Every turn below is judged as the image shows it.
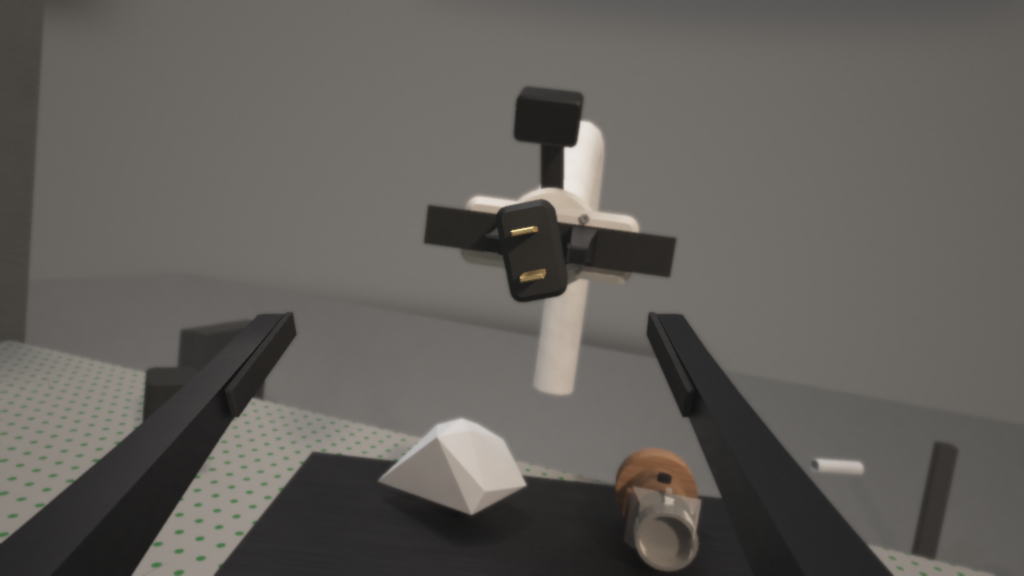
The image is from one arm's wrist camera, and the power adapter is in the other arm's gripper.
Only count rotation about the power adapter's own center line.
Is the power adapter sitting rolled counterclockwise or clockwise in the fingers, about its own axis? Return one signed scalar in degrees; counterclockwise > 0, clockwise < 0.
19
